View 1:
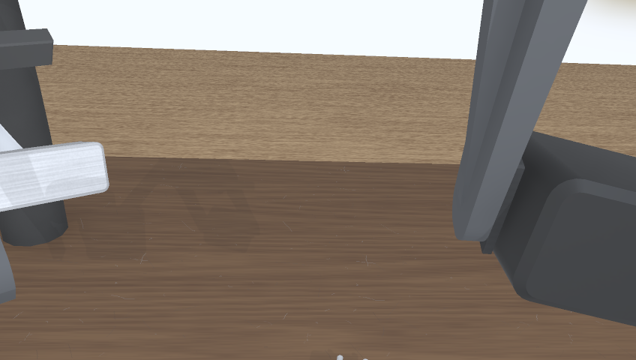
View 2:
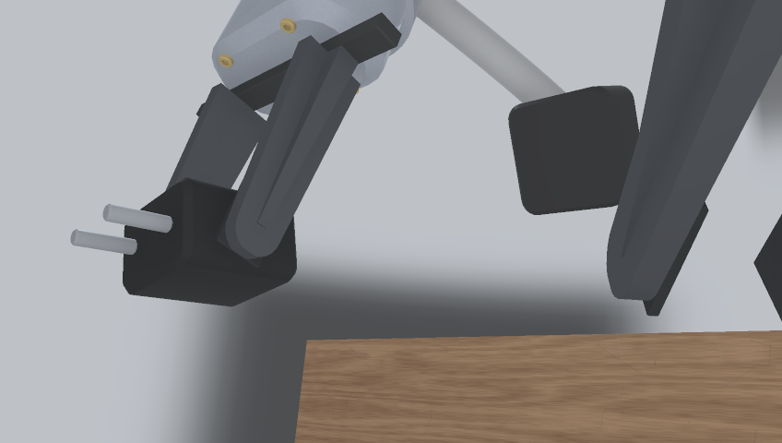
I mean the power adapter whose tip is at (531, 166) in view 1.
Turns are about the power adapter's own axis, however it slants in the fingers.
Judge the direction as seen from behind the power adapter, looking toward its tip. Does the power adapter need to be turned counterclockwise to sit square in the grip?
Yes
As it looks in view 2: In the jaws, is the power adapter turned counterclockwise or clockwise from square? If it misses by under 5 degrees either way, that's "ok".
Counterclockwise
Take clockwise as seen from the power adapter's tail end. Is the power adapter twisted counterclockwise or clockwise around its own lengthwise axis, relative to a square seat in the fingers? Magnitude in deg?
11 degrees clockwise
